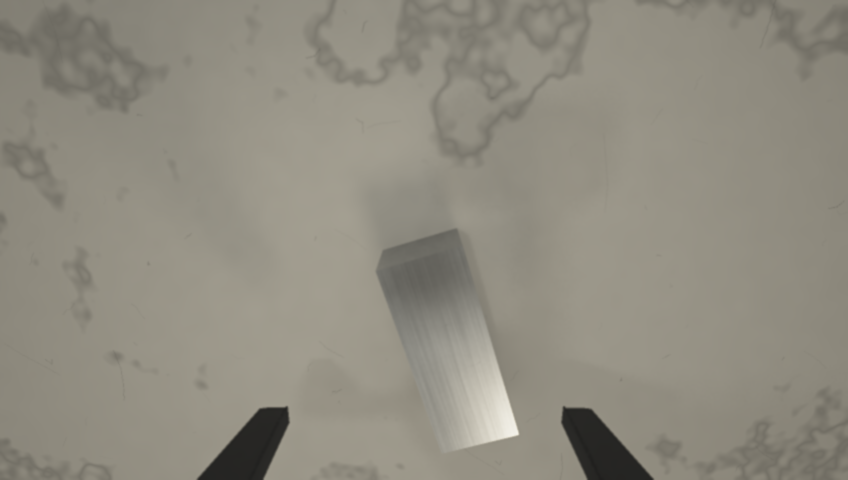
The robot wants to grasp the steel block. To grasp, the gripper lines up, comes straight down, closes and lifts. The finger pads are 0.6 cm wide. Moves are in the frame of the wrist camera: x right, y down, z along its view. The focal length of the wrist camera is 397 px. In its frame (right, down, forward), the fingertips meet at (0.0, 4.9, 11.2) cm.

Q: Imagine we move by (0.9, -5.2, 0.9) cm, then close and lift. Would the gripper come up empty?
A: Yes.
